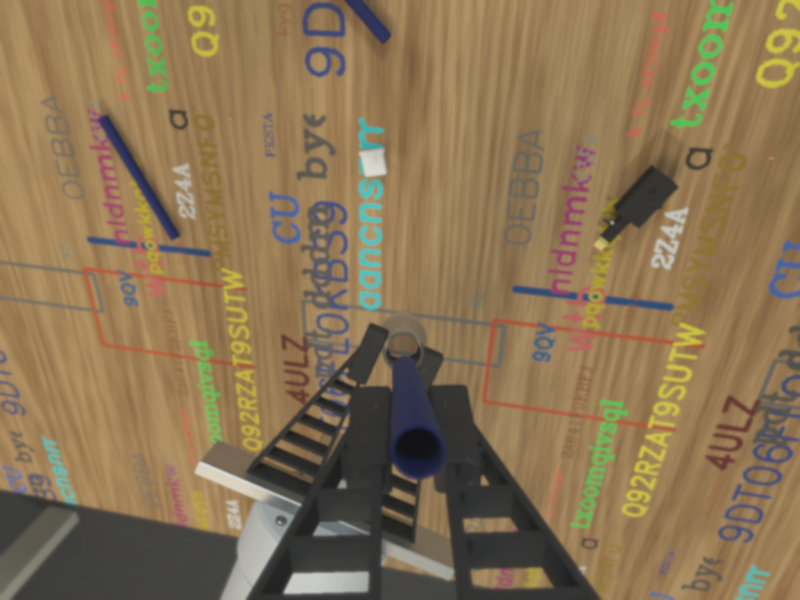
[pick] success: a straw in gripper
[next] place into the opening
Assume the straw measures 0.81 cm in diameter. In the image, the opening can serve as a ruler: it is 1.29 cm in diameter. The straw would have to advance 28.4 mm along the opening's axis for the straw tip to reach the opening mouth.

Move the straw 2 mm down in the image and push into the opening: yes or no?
No. That move goes the wrong way. Move the straw 2 mm up in the image. Then guide it straight in.
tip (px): x=404, y=368
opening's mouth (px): x=403, y=352
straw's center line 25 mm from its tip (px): x=406, y=379
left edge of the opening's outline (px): x=386, y=352
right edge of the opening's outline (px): x=420, y=352
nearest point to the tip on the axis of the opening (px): x=404, y=361
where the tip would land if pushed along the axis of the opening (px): x=403, y=358
